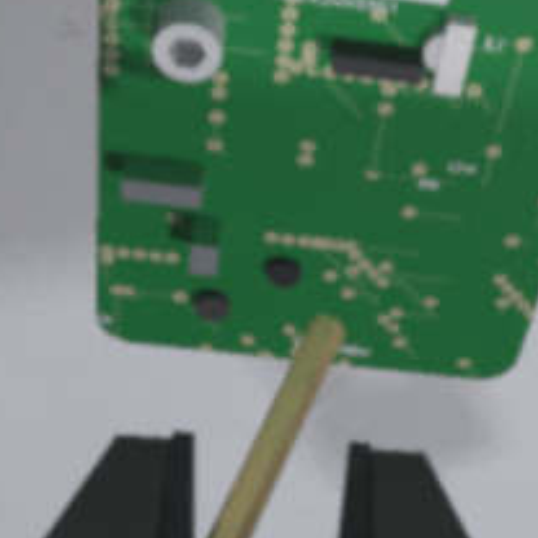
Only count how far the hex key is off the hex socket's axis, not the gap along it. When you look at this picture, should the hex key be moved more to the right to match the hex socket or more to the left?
left

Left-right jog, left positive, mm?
17.8 mm

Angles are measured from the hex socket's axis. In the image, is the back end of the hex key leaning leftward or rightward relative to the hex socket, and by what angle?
Leftward, 17°

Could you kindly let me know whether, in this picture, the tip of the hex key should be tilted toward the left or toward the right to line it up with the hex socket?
The tip should be tilted toward the left.

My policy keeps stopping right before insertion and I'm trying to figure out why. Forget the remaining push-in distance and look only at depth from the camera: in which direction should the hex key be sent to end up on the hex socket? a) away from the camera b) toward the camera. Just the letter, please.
b

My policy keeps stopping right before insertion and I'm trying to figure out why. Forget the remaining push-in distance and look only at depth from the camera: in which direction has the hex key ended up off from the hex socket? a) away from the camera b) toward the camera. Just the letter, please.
a

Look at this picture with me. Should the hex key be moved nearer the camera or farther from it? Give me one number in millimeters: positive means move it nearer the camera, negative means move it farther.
+10.7 mm
